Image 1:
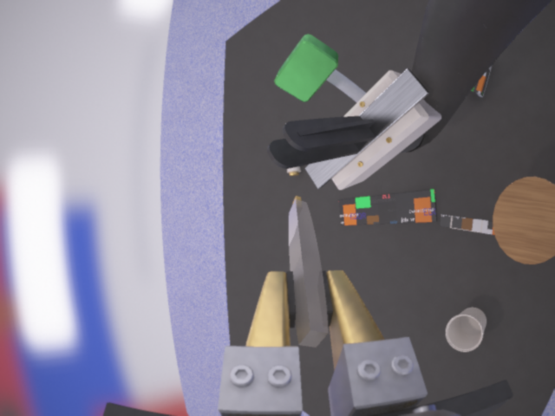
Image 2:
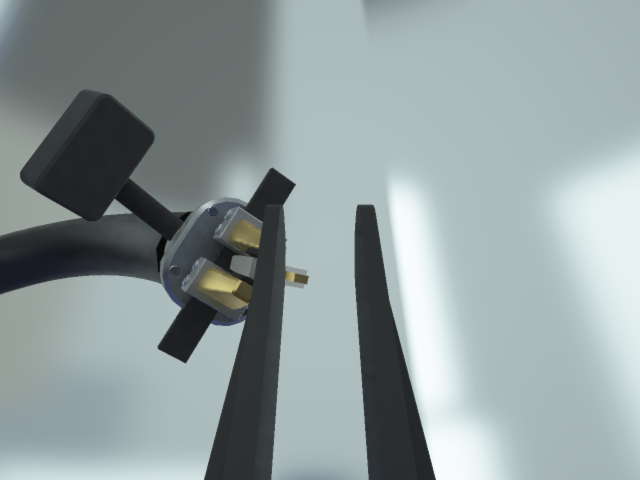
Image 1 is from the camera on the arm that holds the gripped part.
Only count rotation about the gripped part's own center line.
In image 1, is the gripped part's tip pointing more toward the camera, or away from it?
Away
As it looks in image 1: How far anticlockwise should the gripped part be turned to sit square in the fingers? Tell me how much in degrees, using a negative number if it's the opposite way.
20
